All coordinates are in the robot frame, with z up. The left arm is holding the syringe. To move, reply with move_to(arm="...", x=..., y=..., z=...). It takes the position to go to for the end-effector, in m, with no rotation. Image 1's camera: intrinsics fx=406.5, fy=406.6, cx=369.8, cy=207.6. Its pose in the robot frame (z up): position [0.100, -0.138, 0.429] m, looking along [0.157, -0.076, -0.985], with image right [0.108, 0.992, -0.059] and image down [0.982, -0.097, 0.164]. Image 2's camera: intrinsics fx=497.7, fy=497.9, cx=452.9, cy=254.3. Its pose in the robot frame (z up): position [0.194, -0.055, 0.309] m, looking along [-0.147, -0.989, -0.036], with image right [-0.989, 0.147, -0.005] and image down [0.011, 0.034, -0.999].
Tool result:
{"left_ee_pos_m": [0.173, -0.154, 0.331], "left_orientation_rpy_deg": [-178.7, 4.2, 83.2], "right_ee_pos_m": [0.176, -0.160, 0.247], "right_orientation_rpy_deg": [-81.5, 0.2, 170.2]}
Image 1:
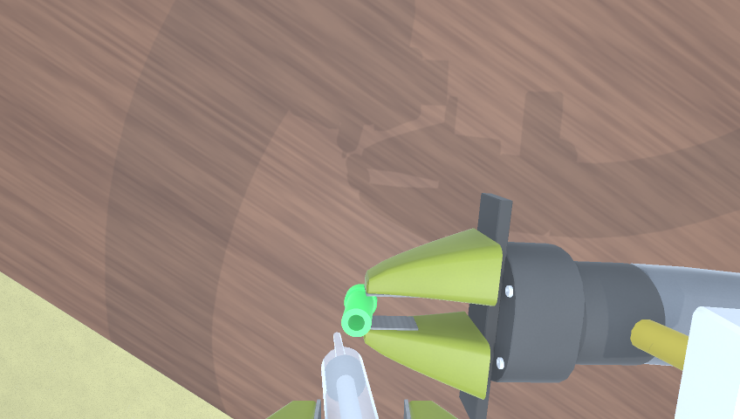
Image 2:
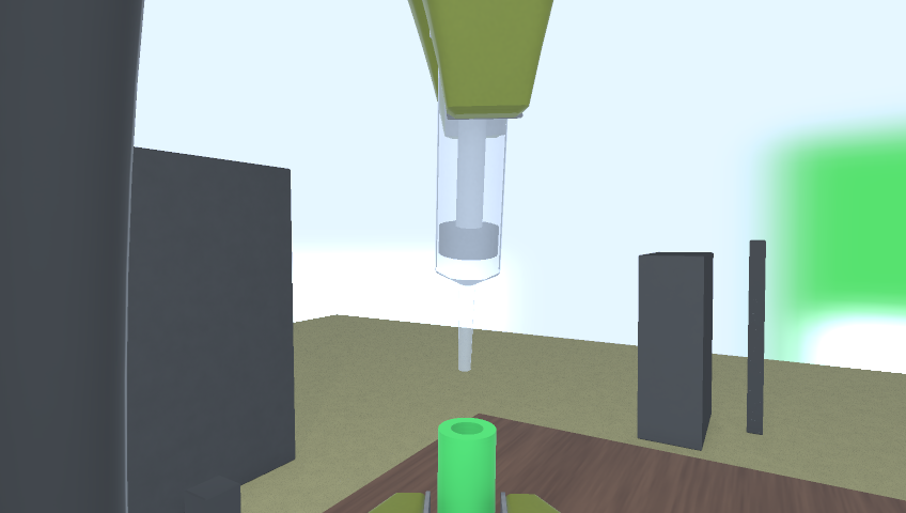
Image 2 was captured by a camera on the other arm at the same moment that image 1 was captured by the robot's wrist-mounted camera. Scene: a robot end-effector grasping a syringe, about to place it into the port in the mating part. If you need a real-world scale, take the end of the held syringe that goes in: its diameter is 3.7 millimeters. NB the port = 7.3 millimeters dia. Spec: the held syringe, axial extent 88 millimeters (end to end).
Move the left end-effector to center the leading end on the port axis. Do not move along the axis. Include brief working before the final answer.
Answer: Now at [0.173, -0.154, 0.331]
Move by [0.000, 0.007, 0.000]
x: 0.173 + 0.000 = 0.173
y: -0.154 + 0.007 = -0.147
z: 0.331 + 0.000 = 0.331
Final answer: move_to(arm="left", x=0.173, y=-0.147, z=0.331)
